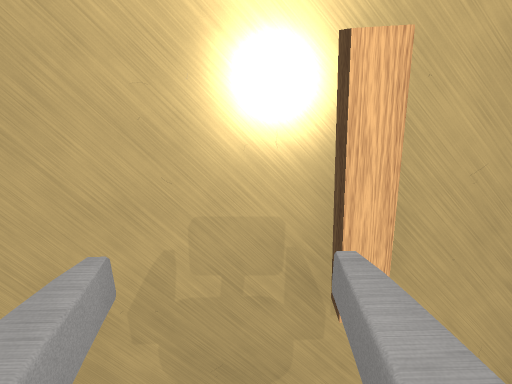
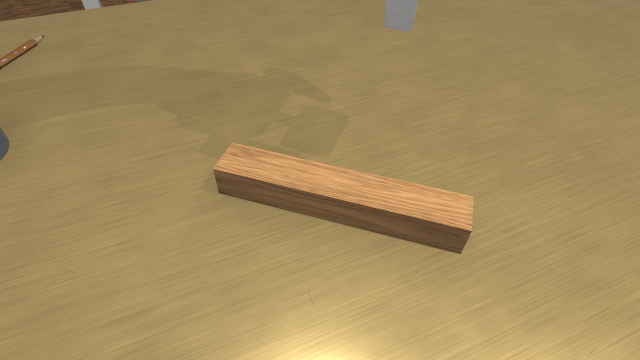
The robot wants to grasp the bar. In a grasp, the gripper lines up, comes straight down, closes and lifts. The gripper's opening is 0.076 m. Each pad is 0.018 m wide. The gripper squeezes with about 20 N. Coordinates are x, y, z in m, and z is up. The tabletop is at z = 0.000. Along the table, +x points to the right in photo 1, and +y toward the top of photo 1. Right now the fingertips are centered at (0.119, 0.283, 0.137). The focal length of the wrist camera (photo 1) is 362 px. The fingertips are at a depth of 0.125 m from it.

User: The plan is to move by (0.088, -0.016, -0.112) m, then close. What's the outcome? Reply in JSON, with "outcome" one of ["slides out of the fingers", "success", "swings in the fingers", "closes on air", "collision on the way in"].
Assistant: {"outcome": "success"}

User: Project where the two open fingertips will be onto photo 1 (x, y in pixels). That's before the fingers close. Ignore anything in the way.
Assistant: (312, 194) and (428, 191)

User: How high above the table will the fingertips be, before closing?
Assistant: 0.025 m
